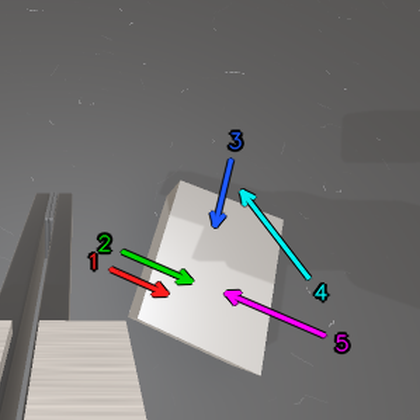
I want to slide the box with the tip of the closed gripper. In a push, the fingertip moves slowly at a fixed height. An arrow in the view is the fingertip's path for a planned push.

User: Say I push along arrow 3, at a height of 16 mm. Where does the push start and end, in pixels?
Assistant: From [231, 160] to [215, 225]

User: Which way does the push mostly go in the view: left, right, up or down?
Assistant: down

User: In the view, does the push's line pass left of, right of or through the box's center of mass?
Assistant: Through it

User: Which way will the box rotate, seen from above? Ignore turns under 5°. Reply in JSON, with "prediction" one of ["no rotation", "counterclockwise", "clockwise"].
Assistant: {"prediction": "no rotation"}
